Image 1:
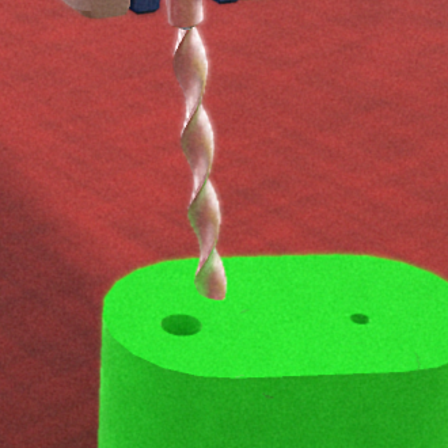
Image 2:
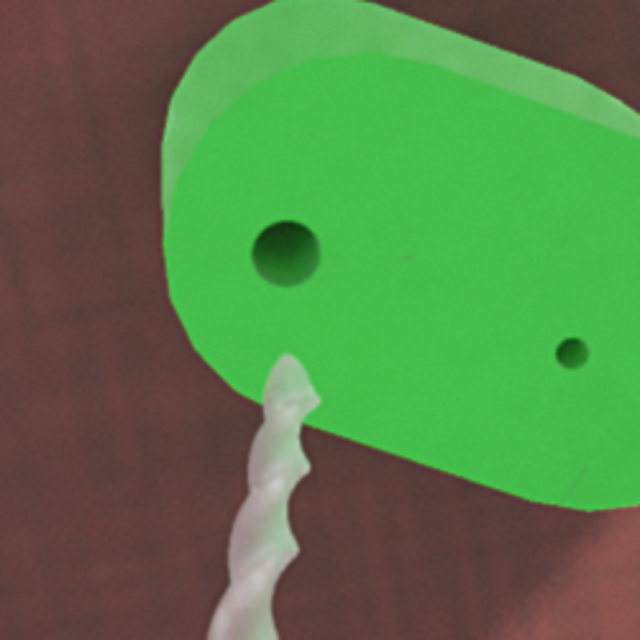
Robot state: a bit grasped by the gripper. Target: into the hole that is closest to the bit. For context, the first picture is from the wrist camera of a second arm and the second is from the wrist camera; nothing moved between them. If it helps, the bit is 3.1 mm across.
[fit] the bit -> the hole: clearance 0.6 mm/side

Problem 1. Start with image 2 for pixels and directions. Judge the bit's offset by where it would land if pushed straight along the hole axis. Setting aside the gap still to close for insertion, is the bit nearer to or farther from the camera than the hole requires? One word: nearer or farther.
farther
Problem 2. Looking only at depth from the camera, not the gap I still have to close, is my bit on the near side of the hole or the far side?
It's on the far side.
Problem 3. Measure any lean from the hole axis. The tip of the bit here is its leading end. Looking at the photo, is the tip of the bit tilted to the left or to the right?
To the right.
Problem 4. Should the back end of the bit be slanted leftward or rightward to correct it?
It should be slanted rightward.
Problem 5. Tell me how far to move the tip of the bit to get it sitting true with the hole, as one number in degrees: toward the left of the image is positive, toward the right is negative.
10°
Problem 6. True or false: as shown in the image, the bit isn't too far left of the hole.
False
